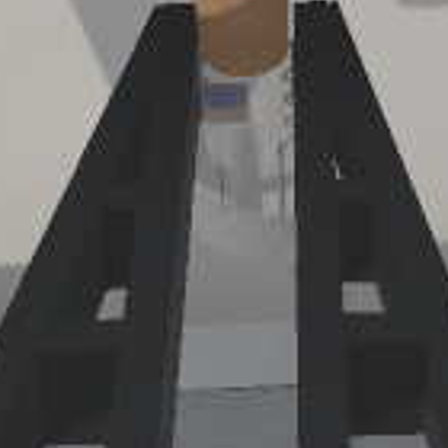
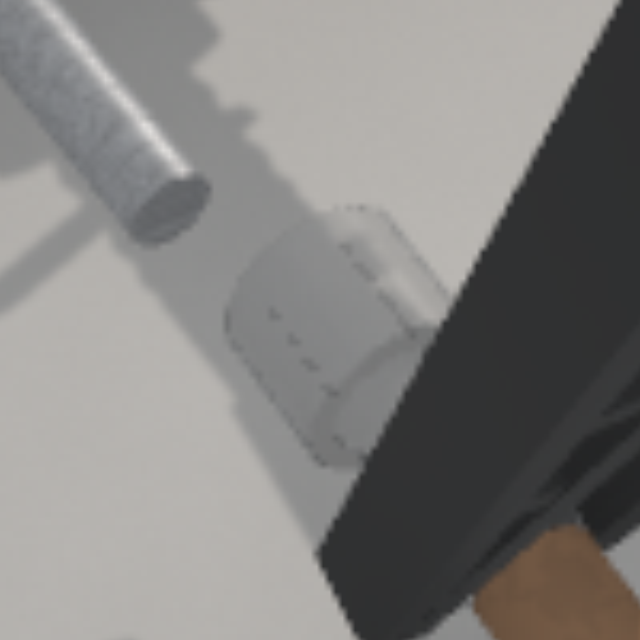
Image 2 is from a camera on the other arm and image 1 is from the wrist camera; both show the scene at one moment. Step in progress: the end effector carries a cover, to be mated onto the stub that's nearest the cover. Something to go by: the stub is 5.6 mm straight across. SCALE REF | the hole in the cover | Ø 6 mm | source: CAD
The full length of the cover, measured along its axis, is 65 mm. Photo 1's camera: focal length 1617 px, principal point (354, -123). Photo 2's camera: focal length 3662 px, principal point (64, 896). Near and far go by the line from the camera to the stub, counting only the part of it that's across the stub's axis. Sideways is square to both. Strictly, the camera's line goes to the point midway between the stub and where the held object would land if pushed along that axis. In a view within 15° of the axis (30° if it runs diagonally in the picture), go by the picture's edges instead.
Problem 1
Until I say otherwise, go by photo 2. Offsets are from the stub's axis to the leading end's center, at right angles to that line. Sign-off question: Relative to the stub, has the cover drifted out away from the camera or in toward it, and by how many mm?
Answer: Out away from the camera, 6.1 mm

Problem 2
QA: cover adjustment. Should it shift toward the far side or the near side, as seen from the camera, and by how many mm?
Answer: Near side, 6.1 mm

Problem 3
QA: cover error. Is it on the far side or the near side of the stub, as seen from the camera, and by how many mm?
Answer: Far side, 6.1 mm

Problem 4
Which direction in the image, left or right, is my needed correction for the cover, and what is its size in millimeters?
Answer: Left, 3.7 mm

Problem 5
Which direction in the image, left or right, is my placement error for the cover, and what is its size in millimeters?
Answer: Right, 3.7 mm

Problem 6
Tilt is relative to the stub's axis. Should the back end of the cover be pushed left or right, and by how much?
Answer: Right, 2.2°

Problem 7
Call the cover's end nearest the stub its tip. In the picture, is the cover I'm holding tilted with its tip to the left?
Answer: No
